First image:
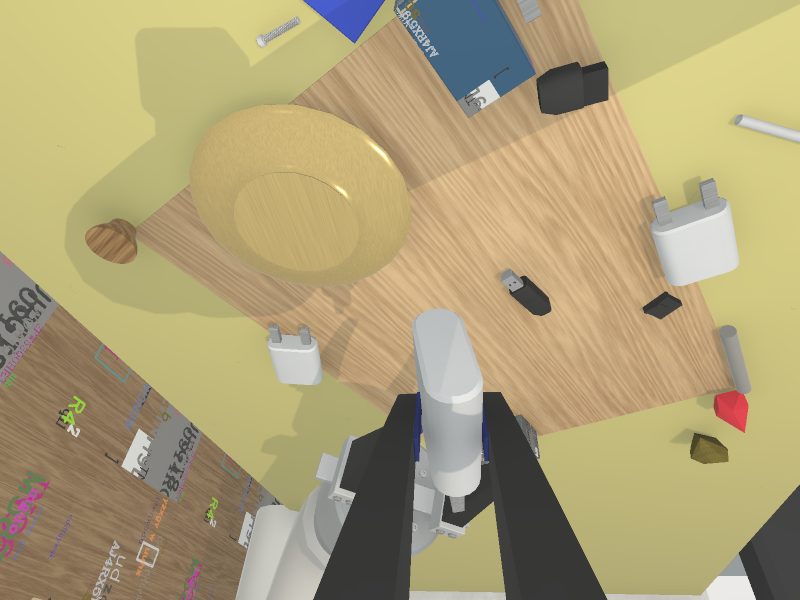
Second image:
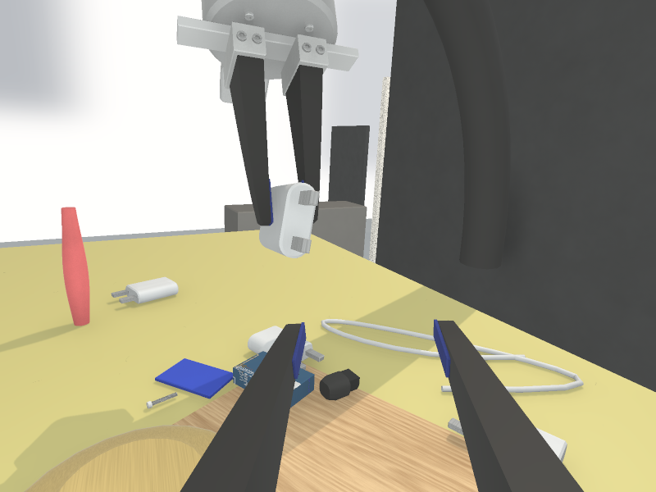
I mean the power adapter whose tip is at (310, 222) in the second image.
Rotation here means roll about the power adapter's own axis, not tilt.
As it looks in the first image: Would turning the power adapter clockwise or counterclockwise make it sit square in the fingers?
Clockwise
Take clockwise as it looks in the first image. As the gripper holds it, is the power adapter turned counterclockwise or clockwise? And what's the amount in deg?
Counterclockwise, 10 deg
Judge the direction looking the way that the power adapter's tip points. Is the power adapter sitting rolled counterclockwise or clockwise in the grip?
Counterclockwise
